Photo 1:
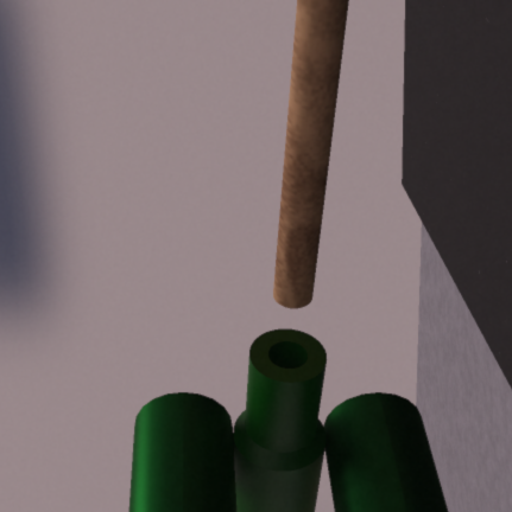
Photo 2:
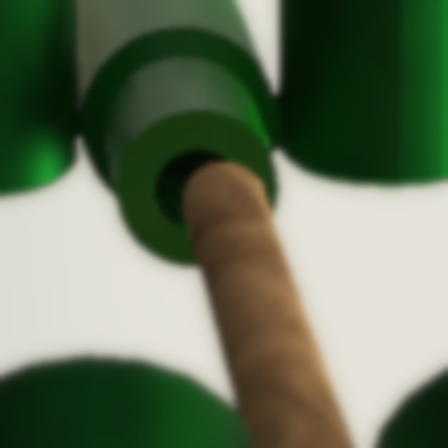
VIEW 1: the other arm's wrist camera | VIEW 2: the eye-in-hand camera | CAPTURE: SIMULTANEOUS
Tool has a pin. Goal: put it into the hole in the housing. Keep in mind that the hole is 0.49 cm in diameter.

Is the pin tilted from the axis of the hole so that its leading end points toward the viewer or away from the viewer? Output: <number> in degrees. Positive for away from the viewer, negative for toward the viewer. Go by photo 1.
0
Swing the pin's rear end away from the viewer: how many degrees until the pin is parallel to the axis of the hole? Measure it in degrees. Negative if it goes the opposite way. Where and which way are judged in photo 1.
0
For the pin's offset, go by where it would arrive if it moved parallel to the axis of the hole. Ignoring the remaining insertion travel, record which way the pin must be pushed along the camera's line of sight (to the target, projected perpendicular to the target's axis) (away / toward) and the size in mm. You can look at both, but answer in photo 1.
Away, 2.7 mm
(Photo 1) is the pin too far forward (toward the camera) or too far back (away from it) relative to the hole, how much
too far forward, 2.7 mm
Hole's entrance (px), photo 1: [288, 354]
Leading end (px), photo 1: [292, 297]
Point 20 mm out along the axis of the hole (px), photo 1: [302, 223]
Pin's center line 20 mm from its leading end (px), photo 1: [308, 143]
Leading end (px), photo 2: [223, 201]
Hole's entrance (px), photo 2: [197, 190]
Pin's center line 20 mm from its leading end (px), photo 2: [258, 314]
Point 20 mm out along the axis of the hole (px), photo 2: [225, 296]
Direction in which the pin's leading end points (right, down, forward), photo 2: [0.00, -0.23, 0.97]
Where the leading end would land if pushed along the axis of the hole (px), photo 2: [206, 145]
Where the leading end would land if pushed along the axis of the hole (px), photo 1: [285, 370]
